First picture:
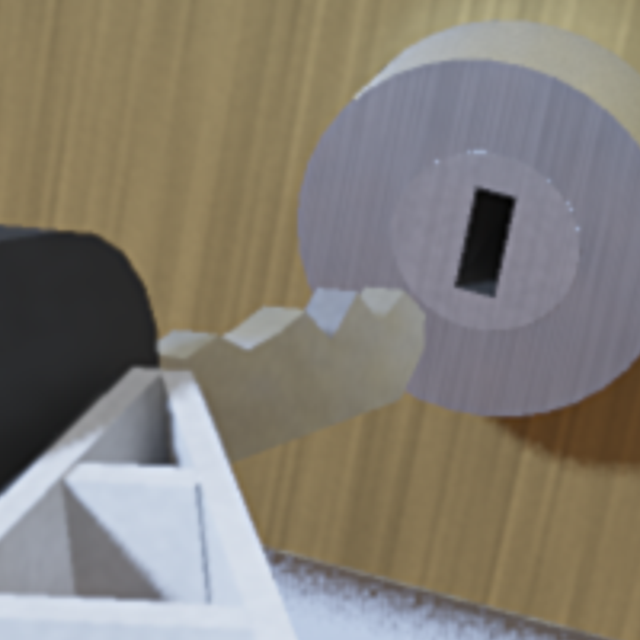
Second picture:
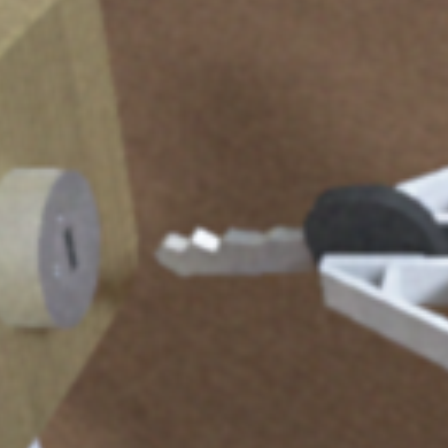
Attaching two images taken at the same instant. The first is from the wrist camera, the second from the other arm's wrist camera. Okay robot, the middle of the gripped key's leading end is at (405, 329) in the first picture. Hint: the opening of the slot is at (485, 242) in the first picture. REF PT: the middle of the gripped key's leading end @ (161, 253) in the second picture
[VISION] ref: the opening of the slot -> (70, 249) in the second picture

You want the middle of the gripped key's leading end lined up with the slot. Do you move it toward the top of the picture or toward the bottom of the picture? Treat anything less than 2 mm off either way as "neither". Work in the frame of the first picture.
neither
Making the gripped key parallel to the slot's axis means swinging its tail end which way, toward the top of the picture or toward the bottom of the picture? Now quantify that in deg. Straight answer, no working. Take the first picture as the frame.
Down, 15°
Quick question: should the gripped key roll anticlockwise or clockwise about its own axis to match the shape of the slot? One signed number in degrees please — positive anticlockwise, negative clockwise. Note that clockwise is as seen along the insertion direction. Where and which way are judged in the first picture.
-14
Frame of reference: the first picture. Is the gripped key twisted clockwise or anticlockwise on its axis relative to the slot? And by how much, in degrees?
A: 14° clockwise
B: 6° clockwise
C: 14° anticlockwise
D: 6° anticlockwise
C
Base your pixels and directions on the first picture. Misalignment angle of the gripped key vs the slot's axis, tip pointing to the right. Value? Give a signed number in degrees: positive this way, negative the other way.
10
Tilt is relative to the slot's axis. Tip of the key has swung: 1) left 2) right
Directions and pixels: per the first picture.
2
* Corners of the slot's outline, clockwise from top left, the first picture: (475, 185), (517, 196), (495, 298), (454, 287)
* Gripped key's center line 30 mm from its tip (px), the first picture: (131, 415)
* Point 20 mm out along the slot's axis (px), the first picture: (406, 358)
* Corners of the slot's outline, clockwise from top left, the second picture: (69, 224), (77, 265), (71, 274), (63, 233)
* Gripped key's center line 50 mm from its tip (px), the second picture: (430, 243)
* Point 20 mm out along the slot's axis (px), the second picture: (179, 253)
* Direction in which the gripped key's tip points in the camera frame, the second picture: [-0.77, -0.03, 0.64]
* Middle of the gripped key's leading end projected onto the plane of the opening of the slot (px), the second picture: (68, 250)
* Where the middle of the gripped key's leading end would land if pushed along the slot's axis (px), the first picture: (473, 233)
